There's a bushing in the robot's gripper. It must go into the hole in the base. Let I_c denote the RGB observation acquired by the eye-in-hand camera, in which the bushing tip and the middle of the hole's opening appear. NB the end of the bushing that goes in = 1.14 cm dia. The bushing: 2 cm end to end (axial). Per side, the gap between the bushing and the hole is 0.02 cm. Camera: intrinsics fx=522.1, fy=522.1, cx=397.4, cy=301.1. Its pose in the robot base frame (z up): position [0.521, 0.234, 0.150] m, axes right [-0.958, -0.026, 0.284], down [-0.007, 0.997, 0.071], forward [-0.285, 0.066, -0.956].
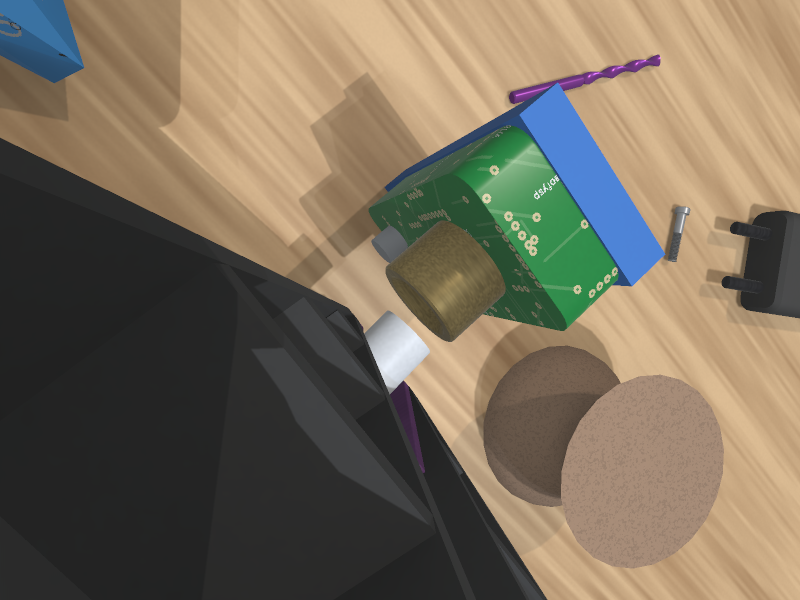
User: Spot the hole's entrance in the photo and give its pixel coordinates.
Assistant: [417, 305]

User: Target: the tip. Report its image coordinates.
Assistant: [408, 331]

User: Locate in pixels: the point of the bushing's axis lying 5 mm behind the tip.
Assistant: [389, 350]

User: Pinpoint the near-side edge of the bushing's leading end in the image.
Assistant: [411, 329]

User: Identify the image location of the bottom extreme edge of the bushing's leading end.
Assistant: [429, 352]

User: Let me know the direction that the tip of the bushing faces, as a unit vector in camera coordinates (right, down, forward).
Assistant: [0.70, -0.70, 0.16]

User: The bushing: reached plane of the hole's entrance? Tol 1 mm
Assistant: No

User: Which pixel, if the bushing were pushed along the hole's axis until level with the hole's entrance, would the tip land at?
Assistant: [424, 317]

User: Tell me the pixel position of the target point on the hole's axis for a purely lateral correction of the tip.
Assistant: [400, 320]

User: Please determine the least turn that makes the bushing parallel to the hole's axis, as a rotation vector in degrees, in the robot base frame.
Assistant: [0, 0, -4]

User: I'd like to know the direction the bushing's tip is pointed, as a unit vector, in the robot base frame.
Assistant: [-0.71, -0.71, 0.00]

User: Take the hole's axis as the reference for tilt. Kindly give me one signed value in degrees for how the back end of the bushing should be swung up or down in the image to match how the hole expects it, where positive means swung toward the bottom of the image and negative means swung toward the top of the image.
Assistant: -3.7°

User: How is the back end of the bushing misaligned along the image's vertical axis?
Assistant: Tilted down

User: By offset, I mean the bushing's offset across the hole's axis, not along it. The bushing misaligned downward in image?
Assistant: Yes

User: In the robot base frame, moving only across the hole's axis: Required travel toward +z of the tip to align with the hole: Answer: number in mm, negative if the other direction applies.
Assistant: 2

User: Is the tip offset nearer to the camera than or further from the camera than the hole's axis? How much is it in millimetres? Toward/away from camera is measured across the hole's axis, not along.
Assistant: Further, 3 mm

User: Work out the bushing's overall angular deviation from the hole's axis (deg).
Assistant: 3.9°
